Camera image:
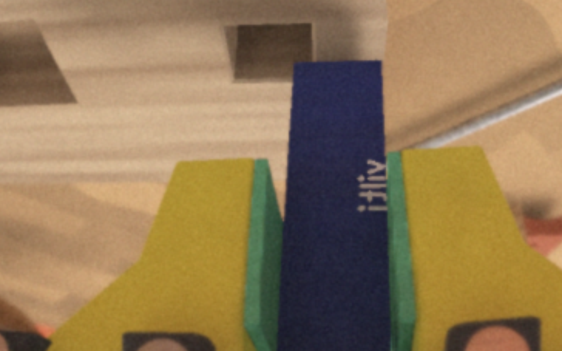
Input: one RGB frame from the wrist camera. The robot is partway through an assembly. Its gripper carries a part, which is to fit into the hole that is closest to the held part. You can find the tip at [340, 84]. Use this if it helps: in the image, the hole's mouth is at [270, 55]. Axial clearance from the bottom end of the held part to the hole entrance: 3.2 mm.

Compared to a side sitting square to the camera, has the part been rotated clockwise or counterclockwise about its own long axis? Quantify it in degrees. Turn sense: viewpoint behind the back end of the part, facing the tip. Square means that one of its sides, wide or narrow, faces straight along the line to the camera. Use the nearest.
3° counterclockwise
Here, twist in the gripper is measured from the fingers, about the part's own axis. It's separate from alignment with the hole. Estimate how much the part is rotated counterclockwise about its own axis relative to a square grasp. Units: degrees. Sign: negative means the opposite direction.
0
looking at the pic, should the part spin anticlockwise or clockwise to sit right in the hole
clockwise
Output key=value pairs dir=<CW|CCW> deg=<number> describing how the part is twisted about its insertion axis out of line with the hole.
dir=CCW deg=4
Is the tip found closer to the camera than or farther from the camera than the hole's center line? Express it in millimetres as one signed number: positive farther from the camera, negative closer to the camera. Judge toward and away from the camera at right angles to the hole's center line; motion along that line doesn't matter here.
1.9
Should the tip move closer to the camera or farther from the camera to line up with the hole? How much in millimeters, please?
1.9 mm closer
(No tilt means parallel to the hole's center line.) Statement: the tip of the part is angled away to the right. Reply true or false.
true
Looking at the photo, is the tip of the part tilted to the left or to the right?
To the right.
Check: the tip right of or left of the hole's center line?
right
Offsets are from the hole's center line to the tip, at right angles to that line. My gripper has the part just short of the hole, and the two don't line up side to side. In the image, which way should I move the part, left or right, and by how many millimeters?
Left, 8.6 mm
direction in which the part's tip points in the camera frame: [0.01, -0.84, 0.54]
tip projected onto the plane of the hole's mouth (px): [339, 64]
